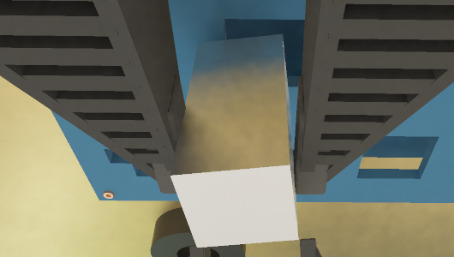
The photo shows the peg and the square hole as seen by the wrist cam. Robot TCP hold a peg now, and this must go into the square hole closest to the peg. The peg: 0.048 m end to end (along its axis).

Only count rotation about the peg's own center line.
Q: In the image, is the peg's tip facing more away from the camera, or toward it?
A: Away
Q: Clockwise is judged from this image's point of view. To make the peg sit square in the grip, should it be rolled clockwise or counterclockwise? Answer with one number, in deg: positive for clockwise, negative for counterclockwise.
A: +7
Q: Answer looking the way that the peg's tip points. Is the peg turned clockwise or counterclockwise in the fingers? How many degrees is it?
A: 7° counterclockwise
